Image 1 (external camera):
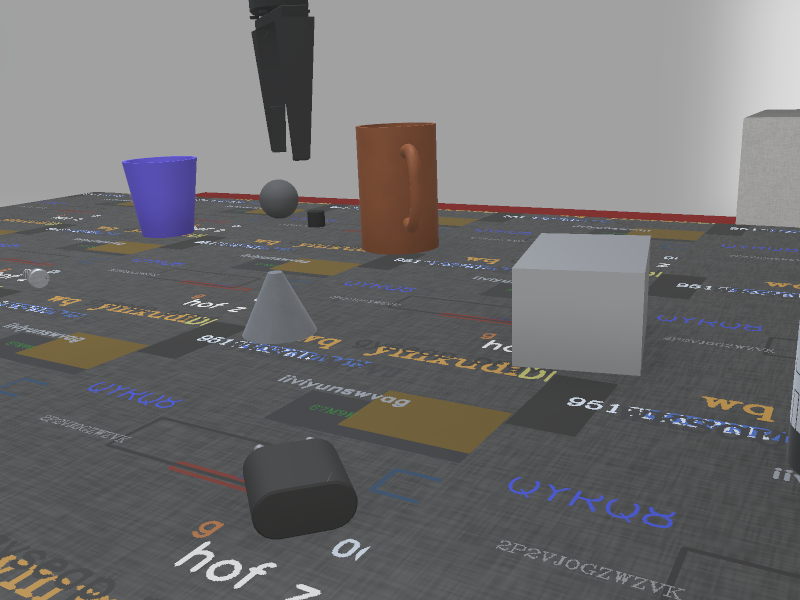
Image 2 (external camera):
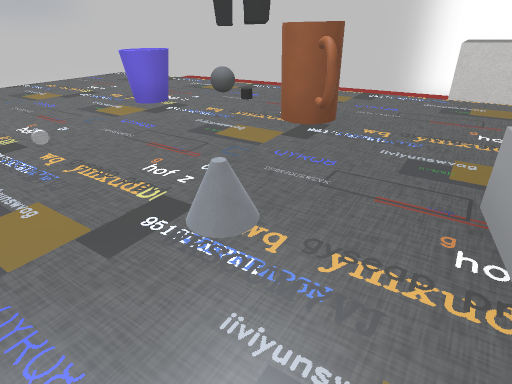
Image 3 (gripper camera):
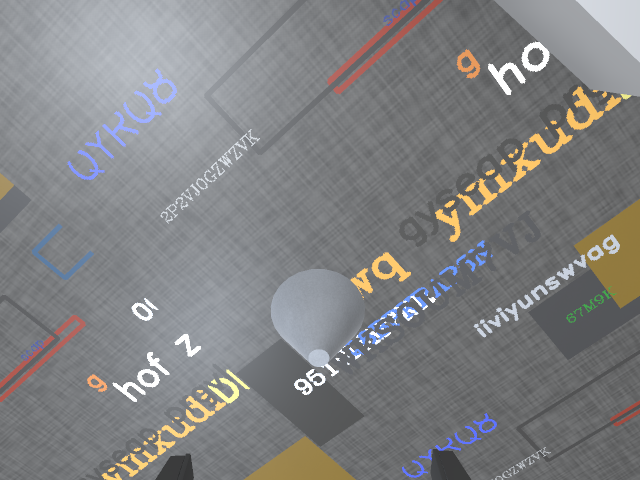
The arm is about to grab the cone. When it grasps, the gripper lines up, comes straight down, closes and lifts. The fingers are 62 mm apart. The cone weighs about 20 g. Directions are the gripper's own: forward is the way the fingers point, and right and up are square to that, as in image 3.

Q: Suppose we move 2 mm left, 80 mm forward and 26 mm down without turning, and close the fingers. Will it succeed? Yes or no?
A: No

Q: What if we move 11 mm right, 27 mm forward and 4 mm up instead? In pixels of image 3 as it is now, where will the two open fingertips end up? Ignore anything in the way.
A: (246, 384) and (446, 380)
